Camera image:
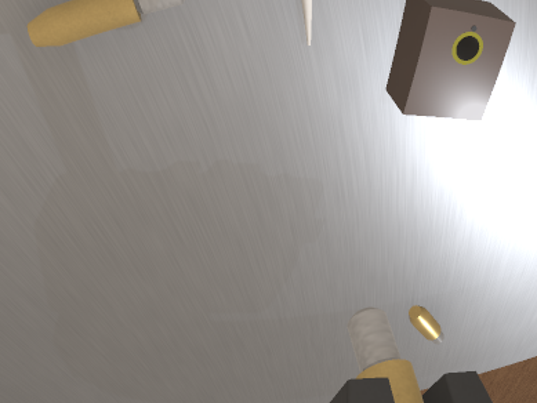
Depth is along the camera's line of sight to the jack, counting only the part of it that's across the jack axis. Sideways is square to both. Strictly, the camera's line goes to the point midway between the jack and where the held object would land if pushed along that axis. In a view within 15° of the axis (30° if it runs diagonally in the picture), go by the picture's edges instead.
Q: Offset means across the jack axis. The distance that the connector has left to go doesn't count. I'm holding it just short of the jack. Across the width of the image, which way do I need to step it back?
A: To the right.

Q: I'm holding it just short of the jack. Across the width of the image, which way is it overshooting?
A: To the left.
